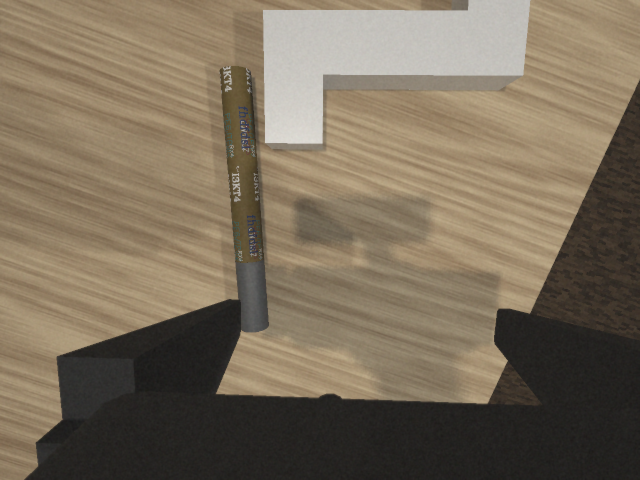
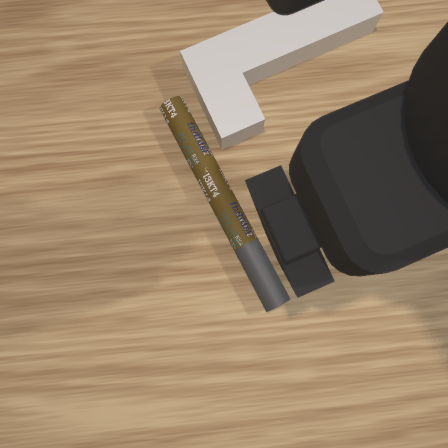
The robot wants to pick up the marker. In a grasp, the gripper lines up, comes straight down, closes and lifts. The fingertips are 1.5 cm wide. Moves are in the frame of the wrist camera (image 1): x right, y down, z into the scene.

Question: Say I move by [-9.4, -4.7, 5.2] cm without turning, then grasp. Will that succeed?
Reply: Yes.
